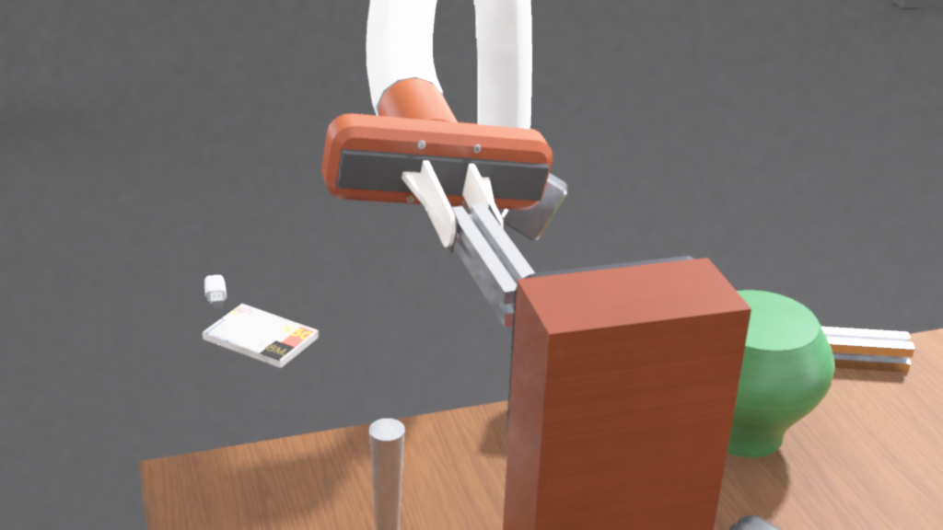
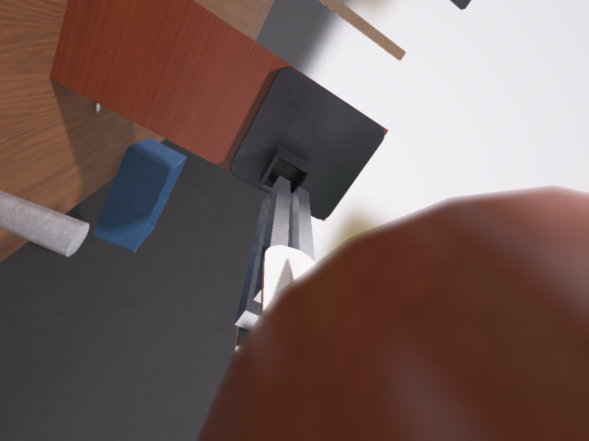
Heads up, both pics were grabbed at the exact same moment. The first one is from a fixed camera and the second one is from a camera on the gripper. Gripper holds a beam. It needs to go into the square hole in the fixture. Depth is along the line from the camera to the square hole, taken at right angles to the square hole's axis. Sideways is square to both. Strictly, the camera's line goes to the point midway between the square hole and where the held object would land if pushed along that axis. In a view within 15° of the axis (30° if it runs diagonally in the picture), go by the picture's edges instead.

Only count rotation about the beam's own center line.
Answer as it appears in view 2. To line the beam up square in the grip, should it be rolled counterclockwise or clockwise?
counterclockwise
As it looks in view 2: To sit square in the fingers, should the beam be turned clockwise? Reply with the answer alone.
no
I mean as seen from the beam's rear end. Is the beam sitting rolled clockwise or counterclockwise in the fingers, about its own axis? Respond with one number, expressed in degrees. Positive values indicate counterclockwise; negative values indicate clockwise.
-11
